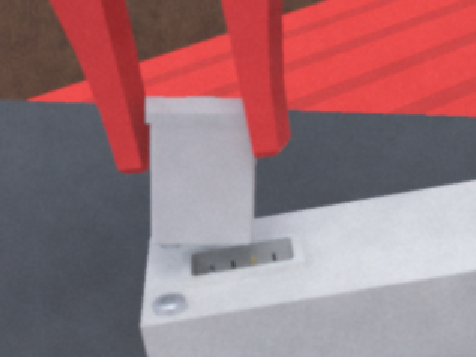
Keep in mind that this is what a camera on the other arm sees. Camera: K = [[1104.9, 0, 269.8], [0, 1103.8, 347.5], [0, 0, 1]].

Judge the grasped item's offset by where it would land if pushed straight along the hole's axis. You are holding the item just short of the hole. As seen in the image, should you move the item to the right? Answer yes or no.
Yes
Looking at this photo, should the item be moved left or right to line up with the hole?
It should be moved right.
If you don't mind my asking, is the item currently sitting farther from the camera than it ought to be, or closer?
farther
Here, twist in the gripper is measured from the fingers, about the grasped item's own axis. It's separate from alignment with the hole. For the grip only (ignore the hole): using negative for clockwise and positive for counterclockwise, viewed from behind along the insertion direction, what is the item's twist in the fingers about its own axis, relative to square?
20.4°
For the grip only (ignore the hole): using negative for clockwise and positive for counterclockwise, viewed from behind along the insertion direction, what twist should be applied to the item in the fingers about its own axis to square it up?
-20.4°
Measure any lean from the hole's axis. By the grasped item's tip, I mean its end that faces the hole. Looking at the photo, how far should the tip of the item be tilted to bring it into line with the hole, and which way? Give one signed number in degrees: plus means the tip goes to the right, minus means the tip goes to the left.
11.5°
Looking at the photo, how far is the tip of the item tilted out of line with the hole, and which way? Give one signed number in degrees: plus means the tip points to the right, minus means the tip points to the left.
-11.5°
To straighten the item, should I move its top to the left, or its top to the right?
Top to the left
